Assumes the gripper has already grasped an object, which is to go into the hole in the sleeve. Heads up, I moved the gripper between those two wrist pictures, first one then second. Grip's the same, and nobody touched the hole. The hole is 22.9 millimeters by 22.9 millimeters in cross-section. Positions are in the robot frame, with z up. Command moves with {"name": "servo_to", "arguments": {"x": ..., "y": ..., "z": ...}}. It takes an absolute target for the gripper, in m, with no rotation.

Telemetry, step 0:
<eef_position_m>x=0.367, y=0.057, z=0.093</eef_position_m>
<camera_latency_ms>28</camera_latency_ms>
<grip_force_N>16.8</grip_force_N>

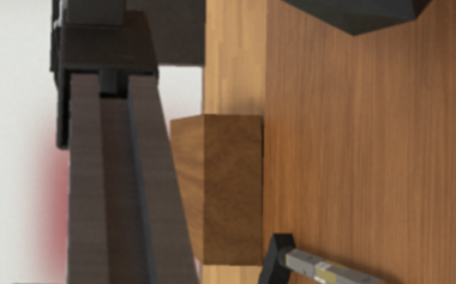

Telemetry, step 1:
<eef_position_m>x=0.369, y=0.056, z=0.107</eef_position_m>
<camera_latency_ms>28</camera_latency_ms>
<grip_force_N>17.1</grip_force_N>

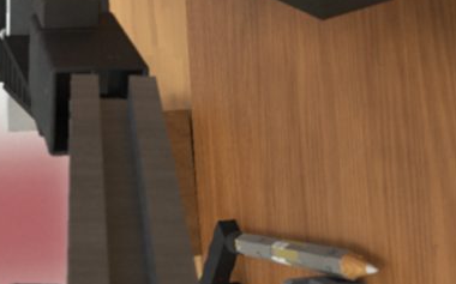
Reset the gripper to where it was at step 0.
{"name": "servo_to", "arguments": {"x": 0.367, "y": 0.057, "z": 0.093}}

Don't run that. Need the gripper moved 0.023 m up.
{"name": "servo_to", "arguments": {"x": 0.369, "y": 0.056, "z": 0.130}}
